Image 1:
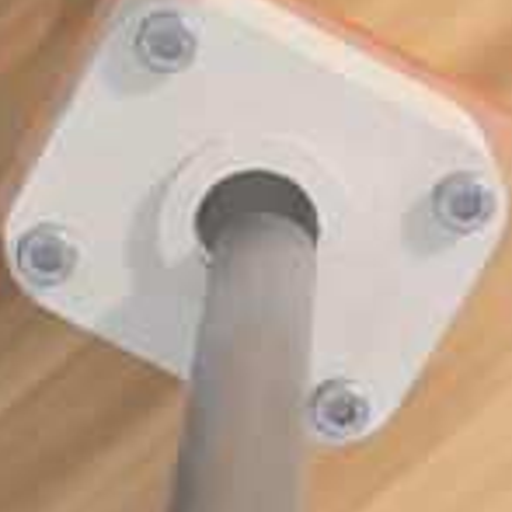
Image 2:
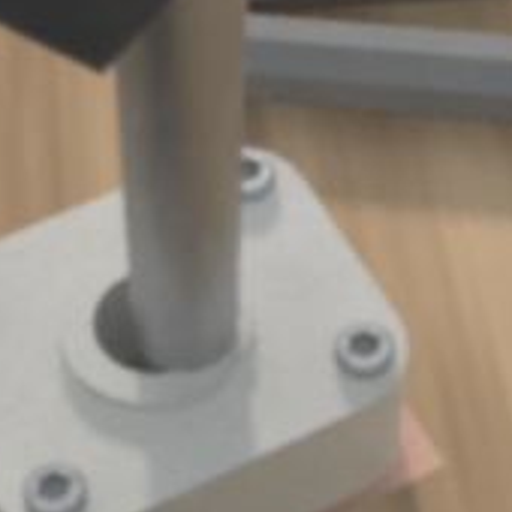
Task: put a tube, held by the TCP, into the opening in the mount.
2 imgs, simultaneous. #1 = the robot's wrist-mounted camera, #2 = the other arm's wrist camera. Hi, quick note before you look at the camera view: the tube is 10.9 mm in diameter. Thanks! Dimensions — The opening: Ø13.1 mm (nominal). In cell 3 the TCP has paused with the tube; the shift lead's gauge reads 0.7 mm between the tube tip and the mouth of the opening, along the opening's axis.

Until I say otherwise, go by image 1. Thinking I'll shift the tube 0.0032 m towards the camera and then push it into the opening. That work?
Not yet. Swing the tube's back end 4 degrees right and 4 degrees towards the camera, pivoting on its tip. Then make that move, and slide it straight in.

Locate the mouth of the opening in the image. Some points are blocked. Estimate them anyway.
(256, 230)

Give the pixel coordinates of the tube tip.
(264, 261)

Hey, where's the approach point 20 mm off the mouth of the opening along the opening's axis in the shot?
(259, 294)

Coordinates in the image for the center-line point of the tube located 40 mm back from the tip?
(241, 444)

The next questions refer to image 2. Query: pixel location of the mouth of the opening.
(155, 320)

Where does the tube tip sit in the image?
(185, 325)

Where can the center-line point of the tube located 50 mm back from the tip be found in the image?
(178, 35)

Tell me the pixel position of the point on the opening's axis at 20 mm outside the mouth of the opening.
(145, 203)

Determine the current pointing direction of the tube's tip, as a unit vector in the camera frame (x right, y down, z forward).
[-0.04, 0.48, 0.88]

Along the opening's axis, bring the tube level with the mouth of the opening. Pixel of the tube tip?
(185, 328)

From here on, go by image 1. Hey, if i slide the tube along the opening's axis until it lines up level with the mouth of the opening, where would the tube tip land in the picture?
(264, 259)

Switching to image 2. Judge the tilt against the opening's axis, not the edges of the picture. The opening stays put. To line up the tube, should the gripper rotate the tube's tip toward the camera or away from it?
Rotate the tip 6° toward the camera.

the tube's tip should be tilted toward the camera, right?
yes

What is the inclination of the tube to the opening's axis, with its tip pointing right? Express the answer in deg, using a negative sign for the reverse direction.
-1
